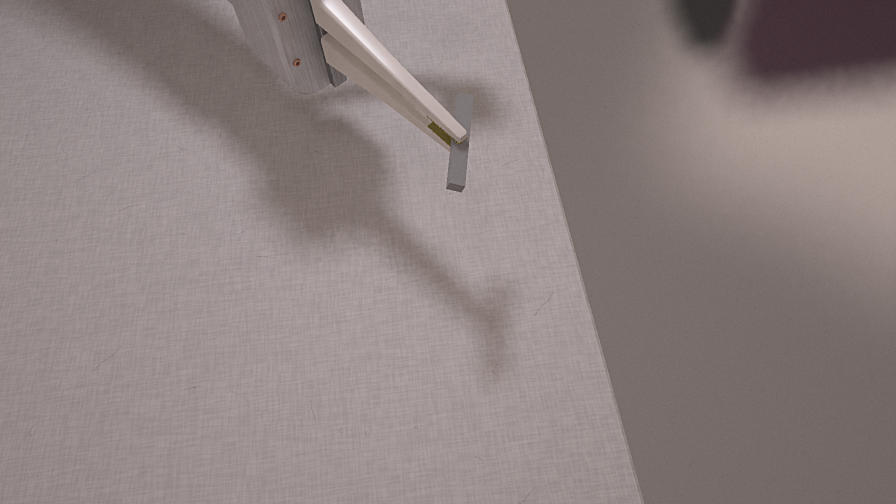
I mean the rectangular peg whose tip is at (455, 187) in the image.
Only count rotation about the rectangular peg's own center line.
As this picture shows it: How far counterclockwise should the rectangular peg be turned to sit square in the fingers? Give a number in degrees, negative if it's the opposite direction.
18
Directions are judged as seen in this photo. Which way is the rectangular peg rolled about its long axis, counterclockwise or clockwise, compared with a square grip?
clockwise
